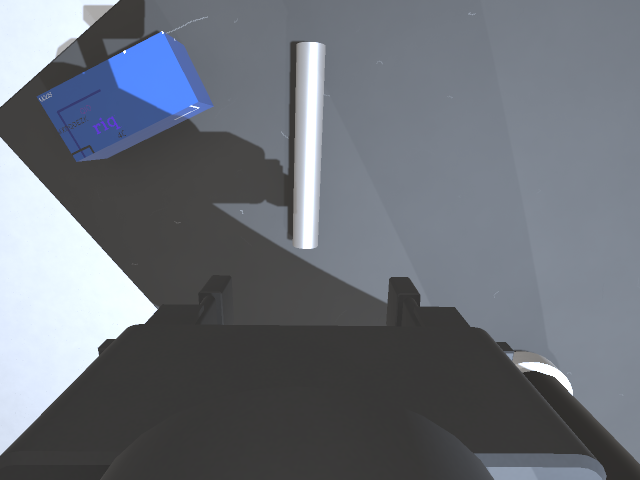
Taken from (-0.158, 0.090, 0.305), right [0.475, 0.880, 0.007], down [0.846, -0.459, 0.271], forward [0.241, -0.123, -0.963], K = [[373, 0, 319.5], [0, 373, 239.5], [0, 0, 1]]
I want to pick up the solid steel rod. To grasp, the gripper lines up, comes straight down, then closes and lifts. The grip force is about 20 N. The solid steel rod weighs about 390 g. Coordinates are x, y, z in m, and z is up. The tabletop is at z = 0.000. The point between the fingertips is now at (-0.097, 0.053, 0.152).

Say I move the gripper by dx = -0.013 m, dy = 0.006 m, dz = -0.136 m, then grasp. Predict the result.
It slips out of the fingers as they lift.

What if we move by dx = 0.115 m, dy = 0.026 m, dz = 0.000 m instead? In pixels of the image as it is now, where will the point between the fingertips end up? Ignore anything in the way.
(462, 459)

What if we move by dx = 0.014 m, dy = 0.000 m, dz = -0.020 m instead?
(324, 306)

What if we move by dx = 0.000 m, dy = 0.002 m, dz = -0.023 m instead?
(315, 279)

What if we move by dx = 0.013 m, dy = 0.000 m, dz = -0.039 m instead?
(322, 289)

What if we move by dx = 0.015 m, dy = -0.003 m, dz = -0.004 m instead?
(320, 326)

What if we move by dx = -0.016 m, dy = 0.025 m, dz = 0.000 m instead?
(343, 245)

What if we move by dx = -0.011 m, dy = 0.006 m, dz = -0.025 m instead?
(310, 257)

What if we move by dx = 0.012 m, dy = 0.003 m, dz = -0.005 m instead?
(329, 314)
